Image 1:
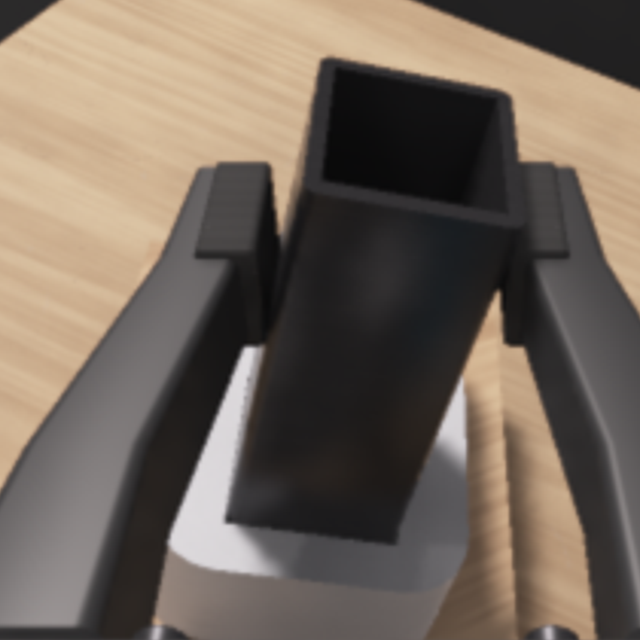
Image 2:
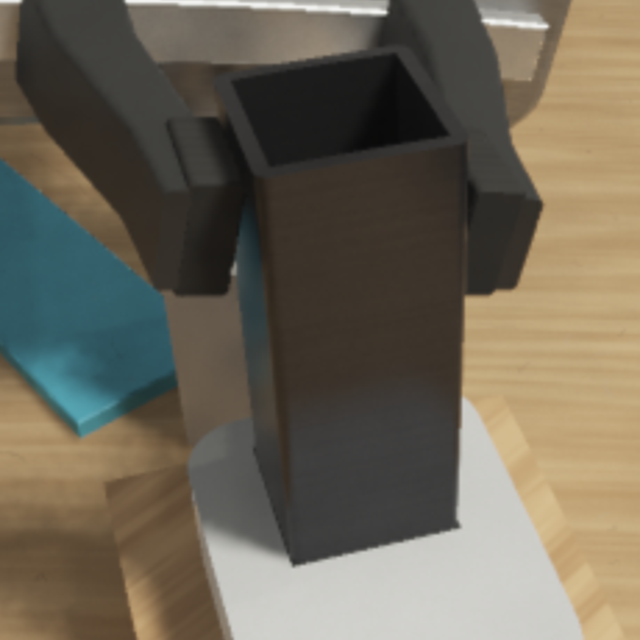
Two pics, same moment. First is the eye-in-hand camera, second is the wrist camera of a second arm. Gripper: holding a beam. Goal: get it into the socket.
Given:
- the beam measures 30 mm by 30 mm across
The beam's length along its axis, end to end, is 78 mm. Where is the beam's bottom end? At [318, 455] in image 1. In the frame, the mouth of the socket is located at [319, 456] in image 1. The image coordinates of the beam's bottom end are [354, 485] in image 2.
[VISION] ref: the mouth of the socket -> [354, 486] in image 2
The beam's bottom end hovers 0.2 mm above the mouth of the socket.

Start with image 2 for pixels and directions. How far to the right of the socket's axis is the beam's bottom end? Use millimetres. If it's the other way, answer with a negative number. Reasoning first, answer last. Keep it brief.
Lower end at [354, 485], socket at [354, 486]
Gap along the axis ≈ 0.2 mm
Pushed straight in, it lands at [354, 486]
Its miss has a component of 0.5 px to the right
Scale that way ≈ 5.62 px/mm
Offset = 0.5 / 5.62 = 0.1 mm
Answer: 0.1
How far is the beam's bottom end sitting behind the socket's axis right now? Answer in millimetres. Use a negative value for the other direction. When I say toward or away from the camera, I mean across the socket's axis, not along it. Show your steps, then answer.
Image 2: lower end at [354, 485], socket at [354, 486]
Image 1: lower end at [318, 455], socket at [319, 456]
Let g be the gap along the axis, d the offset away from image 2's camera, and s the offset to the right in image 2
s ≈ 0.1 mm
In image 2 it looks 0.2 mm out along the axis: 0.69 g + 0.72 d = 0.2
In image 1 it looks 0.1 mm out along the axis: 0.56 g - 0.82 d + 0.04 s = 0.1
Solving: g = 0.2 mm, d = 0.0 mm
Answer: 0.0
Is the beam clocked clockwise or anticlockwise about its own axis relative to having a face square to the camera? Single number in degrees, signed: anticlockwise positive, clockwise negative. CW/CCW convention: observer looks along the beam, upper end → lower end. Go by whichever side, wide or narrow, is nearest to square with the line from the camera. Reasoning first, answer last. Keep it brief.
Across its lower end, its midline runs from [272, 503] to [434, 467]
Square to the camera, that would run from [270, 489] to [438, 481]
So it's rolled about 14° anticlockwise
Answer: 14
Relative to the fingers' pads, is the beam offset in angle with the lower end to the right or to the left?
right
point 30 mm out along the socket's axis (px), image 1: [351, 351]
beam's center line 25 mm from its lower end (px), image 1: [345, 369]
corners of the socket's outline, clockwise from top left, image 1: [248, 374], [401, 398], [398, 546], [223, 523]
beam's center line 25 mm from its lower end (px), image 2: [349, 380]
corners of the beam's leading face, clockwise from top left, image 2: [253, 446], [410, 413], [461, 527], [292, 565]
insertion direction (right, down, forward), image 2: [0.06, 0.62, 0.78]
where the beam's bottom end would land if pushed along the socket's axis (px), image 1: [318, 455]
